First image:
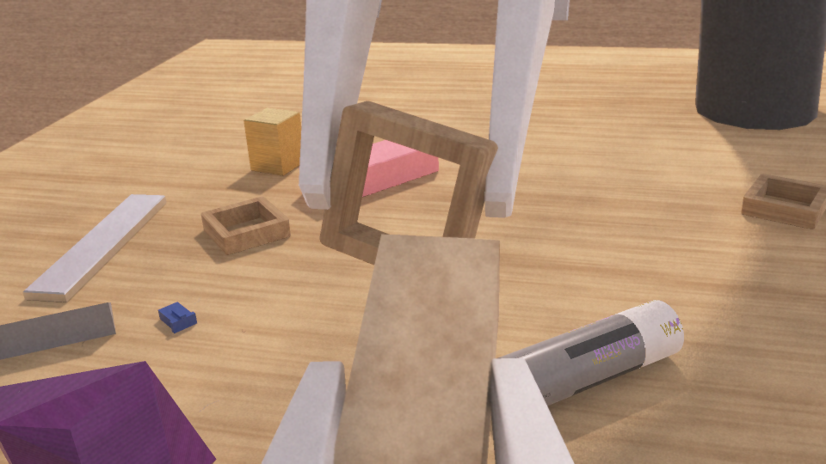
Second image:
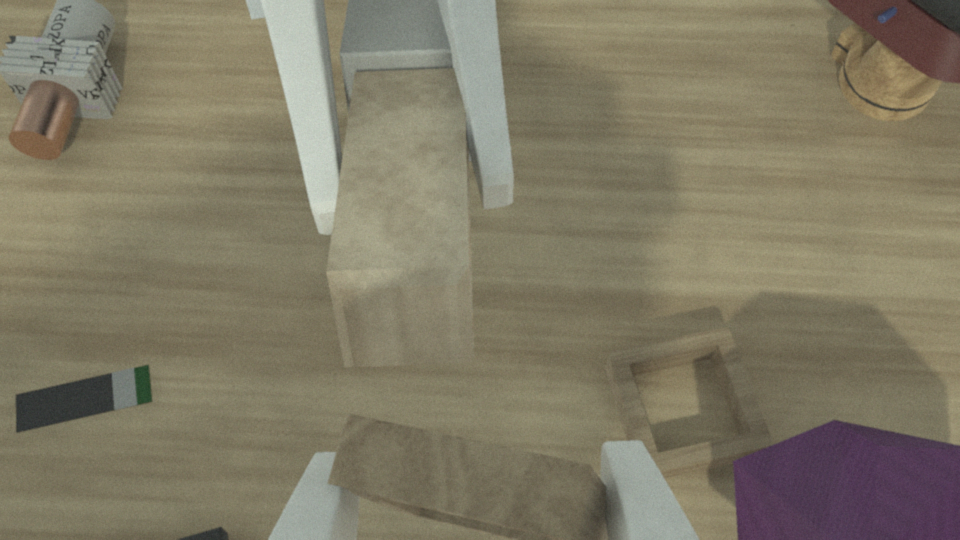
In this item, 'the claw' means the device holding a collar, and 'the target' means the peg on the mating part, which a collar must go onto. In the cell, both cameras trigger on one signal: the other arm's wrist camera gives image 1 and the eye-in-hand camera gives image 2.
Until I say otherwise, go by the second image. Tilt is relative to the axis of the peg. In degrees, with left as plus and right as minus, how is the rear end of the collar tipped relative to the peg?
+14°
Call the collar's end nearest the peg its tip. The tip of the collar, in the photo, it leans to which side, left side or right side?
right
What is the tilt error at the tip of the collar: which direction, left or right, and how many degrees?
Right, 14°
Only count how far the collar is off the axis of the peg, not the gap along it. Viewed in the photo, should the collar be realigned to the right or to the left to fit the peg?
Left
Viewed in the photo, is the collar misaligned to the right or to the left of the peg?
Right
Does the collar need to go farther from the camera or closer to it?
Closer to the camera, by 3.7 mm.
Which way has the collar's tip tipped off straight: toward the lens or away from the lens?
Toward the lens, by 30°.
